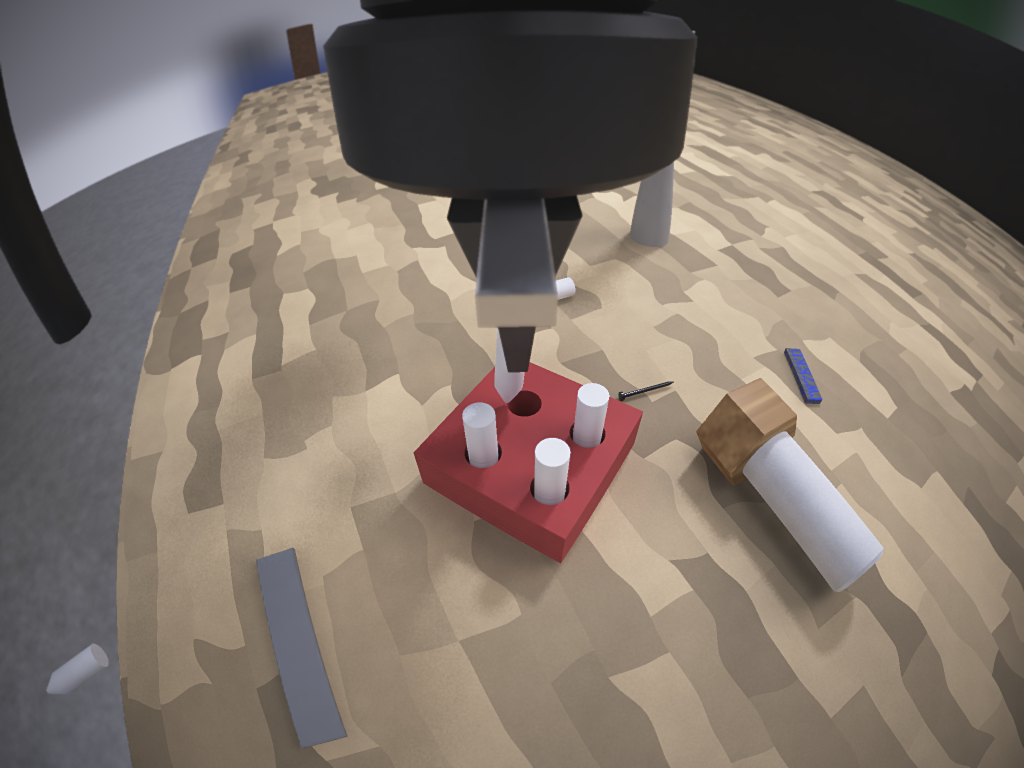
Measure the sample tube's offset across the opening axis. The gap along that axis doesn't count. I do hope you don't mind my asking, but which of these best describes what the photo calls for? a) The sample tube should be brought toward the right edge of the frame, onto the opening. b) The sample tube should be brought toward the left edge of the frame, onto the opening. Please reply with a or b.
a
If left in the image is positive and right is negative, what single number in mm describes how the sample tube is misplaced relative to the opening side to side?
+6.1 mm
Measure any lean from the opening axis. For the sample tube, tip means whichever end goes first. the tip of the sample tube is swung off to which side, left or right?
left
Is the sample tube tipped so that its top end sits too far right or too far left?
right
